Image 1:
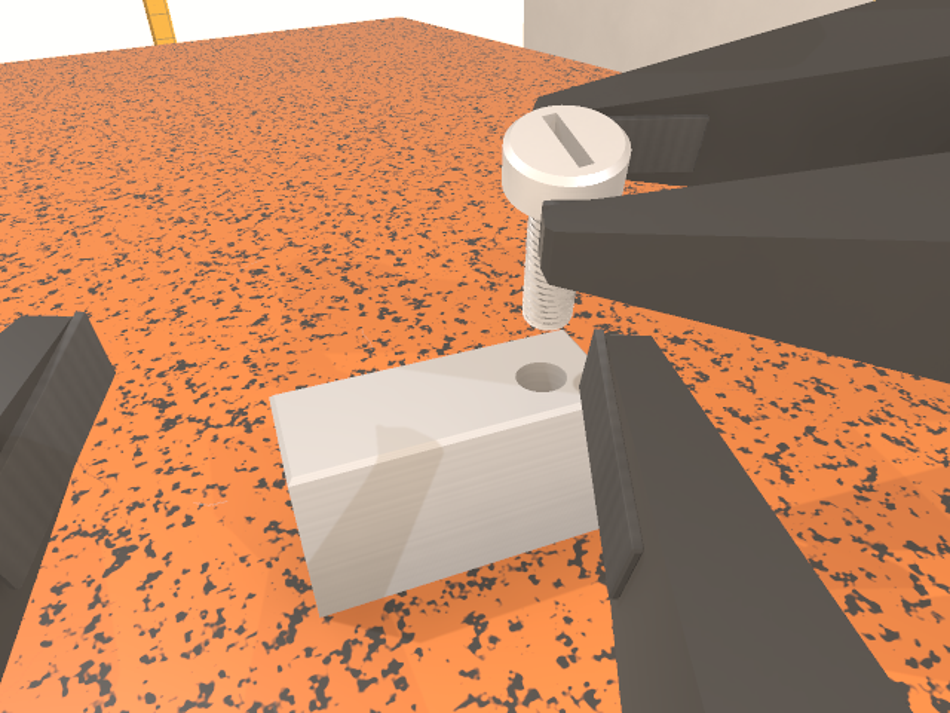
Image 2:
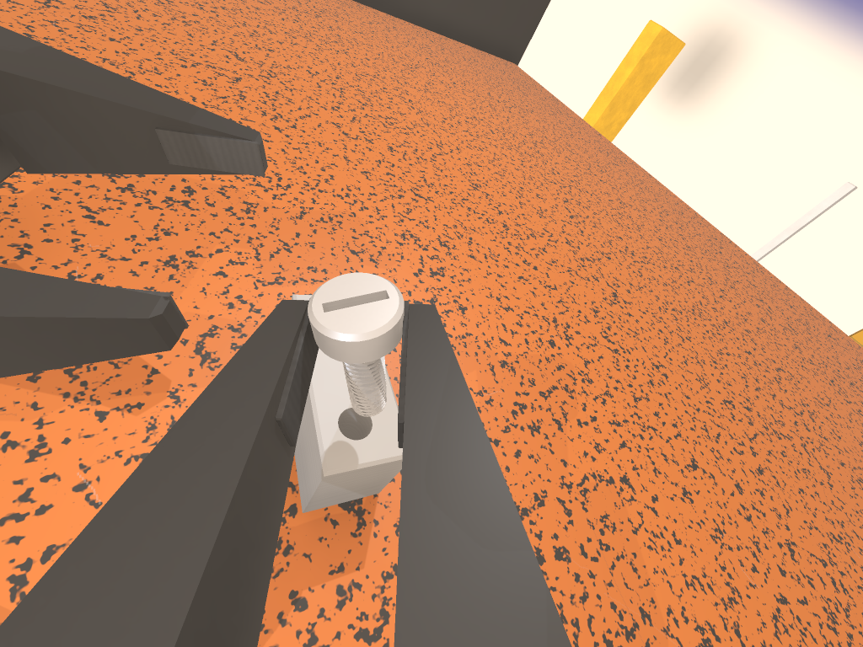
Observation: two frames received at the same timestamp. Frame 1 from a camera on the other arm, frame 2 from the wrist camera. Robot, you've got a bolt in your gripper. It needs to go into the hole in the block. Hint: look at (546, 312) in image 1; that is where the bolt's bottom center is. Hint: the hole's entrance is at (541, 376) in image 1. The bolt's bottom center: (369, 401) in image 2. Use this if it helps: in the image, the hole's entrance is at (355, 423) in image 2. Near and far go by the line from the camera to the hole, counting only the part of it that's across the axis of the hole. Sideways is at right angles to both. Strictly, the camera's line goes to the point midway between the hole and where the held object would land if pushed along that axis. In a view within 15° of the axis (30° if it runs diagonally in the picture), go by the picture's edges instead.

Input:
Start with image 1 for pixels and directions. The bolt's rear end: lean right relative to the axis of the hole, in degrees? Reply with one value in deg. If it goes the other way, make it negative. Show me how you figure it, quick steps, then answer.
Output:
Bottom at (546, 312)
30 mm back along its center line: (561, 189)
If it were straight, that would be at (552, 158)
The difference has a component of 9.6 px right
At about 6.15 px/mm, that's 9.6 / 6.15 = 1.6 mm
Its rear end leans asin(1.6 / 30) = 3° that way, so its bottom points left
Answer: 3

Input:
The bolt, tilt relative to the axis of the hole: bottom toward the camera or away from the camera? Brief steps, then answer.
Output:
If it were straight, the bolt would be seen about 60° from end-on
It's seen about 40° from end-on
Its rear end leans 60 - 40 = 20° toward the camera, so its bottom points away from the camera
Answer: away
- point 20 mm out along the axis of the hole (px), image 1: (544, 290)
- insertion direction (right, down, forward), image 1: [0.03, 0.83, 0.56]
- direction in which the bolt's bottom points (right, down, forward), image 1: [0.01, 0.59, 0.81]
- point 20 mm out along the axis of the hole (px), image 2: (374, 390)
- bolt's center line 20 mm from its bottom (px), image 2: (363, 358)
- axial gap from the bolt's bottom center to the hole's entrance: 15.3 mm
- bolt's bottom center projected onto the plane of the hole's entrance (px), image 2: (355, 425)
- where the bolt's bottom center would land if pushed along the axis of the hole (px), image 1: (544, 376)

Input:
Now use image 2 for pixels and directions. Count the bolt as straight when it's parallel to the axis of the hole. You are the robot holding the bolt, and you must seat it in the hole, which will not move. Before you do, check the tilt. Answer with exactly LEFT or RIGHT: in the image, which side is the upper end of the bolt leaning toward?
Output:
LEFT

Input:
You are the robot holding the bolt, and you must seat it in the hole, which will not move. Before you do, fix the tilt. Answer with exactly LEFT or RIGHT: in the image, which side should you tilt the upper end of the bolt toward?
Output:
RIGHT
